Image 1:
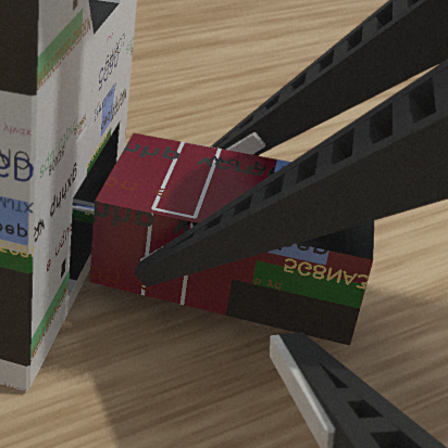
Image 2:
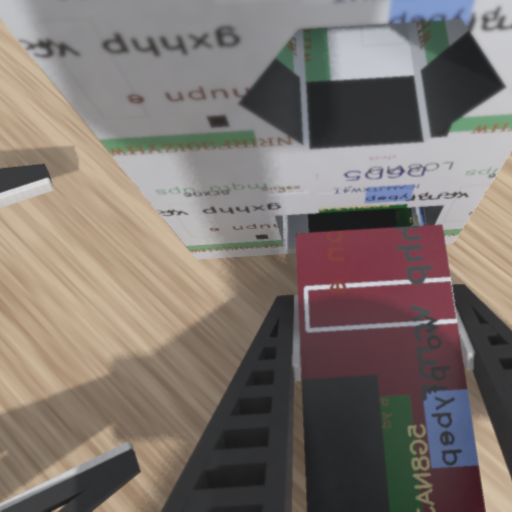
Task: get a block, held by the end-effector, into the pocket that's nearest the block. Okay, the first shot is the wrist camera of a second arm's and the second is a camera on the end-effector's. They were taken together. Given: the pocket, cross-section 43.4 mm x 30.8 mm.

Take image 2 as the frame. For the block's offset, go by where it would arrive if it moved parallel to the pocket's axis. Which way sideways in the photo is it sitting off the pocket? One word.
right
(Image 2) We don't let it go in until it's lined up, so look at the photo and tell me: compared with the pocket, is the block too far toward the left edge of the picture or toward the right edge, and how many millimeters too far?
Toward the right edge, 2 mm
